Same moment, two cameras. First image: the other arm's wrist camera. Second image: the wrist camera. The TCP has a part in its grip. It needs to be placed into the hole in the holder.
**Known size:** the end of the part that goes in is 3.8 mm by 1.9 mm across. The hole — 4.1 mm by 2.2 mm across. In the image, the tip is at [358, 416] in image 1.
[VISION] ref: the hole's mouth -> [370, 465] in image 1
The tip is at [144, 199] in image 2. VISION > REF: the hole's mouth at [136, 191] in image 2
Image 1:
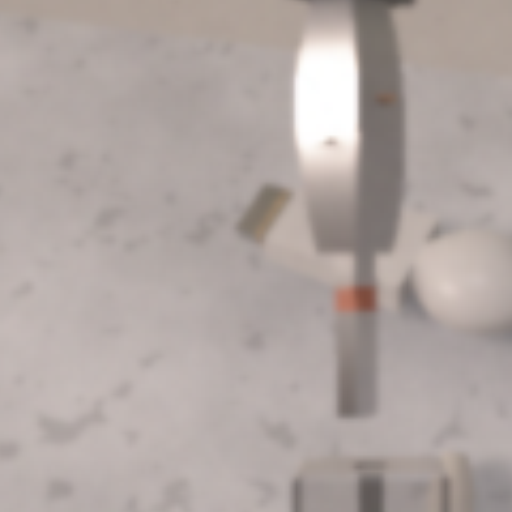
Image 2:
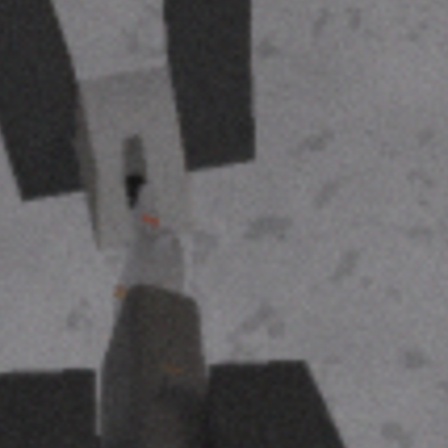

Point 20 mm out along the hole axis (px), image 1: [367, 227]
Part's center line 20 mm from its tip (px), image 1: [354, 176]
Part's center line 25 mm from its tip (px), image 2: [148, 295]
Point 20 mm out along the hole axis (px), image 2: [138, 263]
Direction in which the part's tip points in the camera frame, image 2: [-0.03, -0.46, 0.89]
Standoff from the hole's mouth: 4.2 mm
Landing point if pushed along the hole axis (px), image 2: [143, 186]
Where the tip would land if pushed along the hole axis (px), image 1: [358, 466]
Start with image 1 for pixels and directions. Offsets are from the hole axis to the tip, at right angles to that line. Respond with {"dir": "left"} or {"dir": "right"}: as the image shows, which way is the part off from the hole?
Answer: {"dir": "left"}
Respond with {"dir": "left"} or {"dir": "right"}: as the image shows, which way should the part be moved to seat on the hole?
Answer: {"dir": "right"}
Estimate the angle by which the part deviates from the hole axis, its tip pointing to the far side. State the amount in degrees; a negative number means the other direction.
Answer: 0
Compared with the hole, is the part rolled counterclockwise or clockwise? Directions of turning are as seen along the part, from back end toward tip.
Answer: Clockwise
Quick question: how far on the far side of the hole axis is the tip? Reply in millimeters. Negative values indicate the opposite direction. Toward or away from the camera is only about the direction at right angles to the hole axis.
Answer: -0.5
